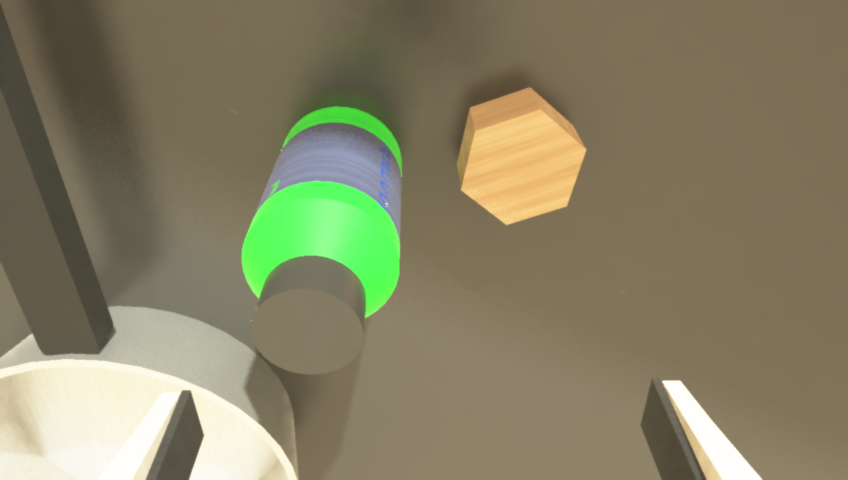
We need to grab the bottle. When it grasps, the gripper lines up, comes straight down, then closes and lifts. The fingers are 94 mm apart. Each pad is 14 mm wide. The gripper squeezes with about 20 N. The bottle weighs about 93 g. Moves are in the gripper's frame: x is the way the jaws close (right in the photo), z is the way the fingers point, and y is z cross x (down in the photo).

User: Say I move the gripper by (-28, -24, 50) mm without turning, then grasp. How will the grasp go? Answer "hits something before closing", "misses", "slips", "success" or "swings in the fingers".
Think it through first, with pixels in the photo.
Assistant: Open fingertips: (125, 199) and (493, 191)
Their height above the table: 76 mm
Way in: clear.
Between the pads: nothing. They close 3 mm to the side of it.
Answer: misses

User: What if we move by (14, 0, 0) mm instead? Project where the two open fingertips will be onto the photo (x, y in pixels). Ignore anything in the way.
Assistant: (265, 410) and (711, 399)

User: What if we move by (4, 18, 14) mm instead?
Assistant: (247, 418) and (633, 409)
